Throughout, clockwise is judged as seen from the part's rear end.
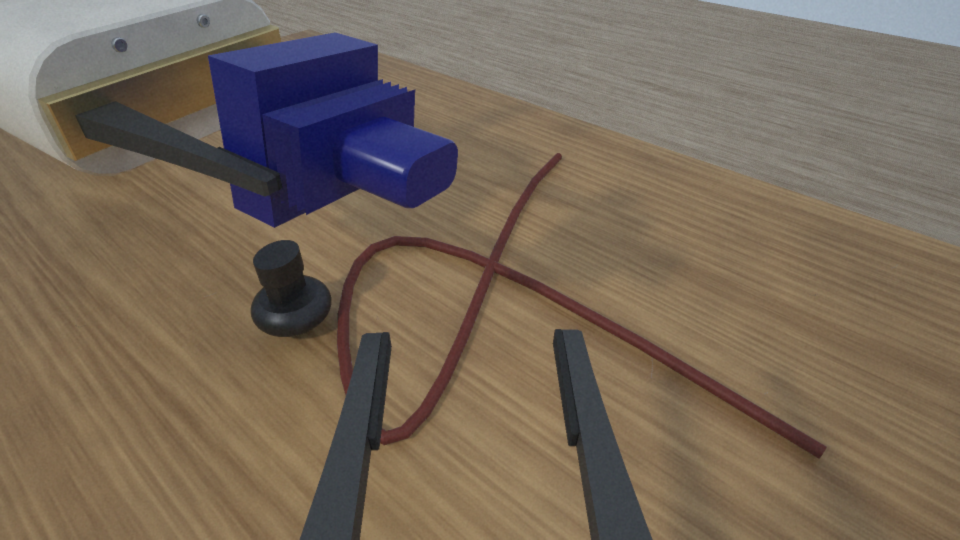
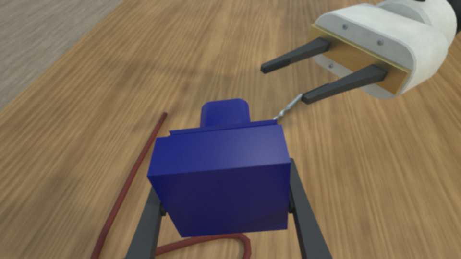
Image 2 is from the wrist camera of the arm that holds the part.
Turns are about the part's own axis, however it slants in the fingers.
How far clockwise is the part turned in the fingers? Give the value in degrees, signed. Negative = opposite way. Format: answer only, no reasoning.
-7
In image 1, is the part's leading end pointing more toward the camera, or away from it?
Toward
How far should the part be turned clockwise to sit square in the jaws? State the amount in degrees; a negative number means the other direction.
7
